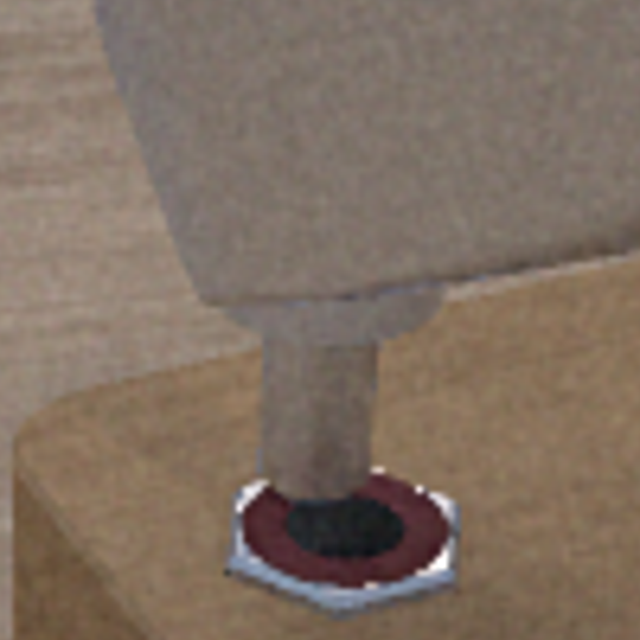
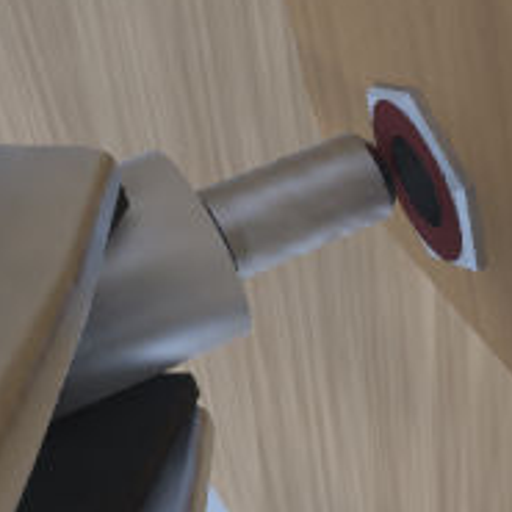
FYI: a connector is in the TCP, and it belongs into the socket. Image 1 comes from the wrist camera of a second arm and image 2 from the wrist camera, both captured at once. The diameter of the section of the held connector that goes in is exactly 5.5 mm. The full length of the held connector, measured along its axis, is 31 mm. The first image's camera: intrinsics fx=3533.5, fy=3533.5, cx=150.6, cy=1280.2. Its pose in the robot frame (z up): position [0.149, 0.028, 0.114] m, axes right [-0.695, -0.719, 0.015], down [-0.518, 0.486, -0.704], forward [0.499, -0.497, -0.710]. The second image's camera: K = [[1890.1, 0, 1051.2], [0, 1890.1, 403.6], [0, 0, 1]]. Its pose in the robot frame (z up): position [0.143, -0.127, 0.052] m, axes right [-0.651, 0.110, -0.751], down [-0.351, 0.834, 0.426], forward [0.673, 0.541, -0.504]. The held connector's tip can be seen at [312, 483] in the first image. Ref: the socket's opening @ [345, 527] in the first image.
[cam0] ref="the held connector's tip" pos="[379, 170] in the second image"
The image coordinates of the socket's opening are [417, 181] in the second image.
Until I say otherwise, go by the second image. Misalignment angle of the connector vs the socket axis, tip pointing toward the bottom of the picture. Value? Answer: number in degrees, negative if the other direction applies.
-0.8

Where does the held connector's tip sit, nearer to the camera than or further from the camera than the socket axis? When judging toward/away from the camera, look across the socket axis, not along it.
further

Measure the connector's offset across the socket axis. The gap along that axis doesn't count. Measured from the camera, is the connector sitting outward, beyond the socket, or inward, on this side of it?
Outward

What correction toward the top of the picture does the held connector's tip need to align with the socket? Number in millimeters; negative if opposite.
-1

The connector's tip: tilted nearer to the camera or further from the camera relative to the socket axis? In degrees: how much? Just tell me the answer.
further, 0.8°
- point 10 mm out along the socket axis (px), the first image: [356, 343]
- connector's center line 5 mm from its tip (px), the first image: [318, 393]
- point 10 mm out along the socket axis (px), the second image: [253, 246]
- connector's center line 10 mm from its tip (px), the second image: [217, 236]
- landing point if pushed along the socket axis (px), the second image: [396, 164]
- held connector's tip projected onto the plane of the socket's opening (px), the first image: [311, 502]
